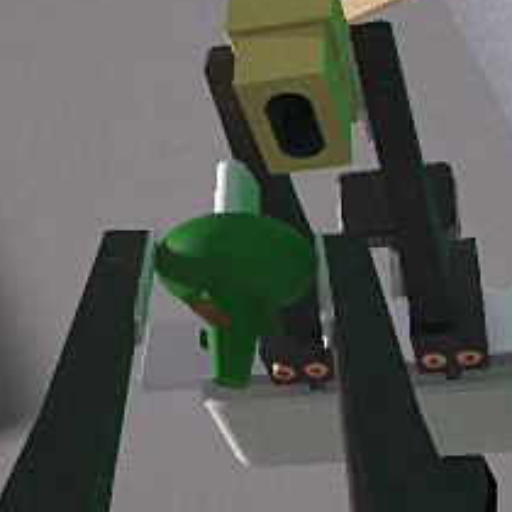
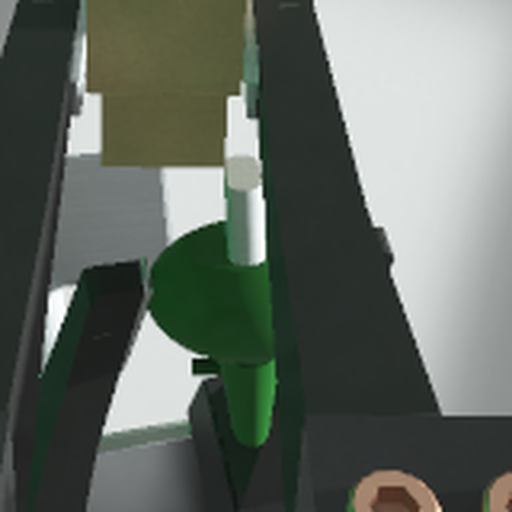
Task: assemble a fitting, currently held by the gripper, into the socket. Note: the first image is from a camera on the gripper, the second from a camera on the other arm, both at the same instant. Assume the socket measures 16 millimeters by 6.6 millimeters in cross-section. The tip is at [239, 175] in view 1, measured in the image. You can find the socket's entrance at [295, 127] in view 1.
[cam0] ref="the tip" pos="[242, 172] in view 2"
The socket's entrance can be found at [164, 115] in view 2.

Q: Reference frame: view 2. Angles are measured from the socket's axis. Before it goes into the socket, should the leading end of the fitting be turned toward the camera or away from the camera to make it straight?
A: toward
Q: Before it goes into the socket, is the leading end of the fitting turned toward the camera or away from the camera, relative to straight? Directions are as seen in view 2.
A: away
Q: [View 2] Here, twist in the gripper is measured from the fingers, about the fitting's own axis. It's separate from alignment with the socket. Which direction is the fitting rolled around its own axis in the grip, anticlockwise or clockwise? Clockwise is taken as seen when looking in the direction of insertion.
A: Anticlockwise
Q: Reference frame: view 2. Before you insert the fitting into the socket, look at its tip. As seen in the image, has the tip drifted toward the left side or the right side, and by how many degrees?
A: The left side, 4 degrees
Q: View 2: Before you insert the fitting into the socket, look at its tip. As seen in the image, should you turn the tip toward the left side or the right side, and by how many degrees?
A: The right side, 4 degrees
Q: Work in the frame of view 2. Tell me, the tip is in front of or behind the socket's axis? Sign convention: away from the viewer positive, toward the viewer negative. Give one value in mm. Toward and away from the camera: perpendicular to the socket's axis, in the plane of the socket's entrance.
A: -3
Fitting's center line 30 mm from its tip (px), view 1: [232, 350]
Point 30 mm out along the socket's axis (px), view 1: [292, 280]
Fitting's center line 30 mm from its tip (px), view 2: [249, 388]
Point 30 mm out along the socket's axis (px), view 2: [160, 303]
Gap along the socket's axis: 7 mm
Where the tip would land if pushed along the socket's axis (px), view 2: [244, 128]
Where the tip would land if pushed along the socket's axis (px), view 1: [241, 145]
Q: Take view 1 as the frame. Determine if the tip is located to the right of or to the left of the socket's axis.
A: Left
